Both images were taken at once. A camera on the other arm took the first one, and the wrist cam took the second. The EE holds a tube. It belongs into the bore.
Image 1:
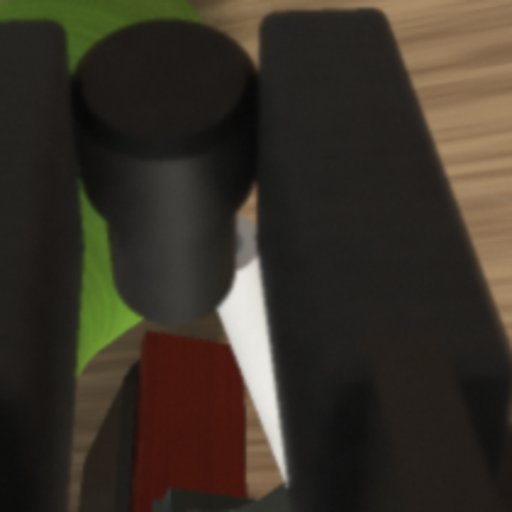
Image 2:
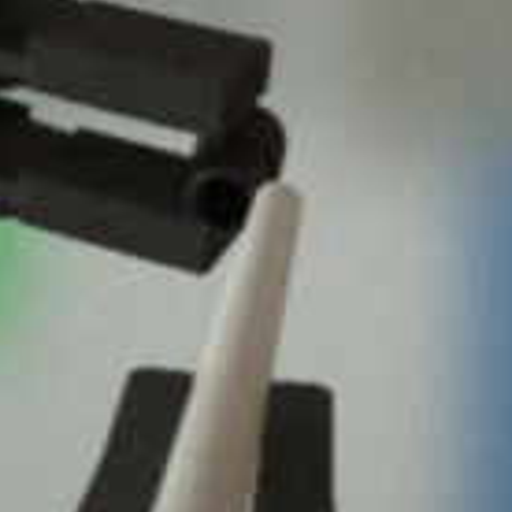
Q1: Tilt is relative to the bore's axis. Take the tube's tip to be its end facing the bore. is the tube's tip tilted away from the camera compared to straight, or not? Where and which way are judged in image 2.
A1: yes
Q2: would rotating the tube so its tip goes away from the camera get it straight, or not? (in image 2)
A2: no
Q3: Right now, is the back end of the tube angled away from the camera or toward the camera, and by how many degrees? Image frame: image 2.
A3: Toward the camera, 11 degrees
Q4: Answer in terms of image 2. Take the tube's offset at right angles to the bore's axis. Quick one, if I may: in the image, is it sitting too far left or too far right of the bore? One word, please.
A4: right
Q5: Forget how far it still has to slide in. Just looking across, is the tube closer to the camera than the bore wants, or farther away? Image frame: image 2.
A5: closer
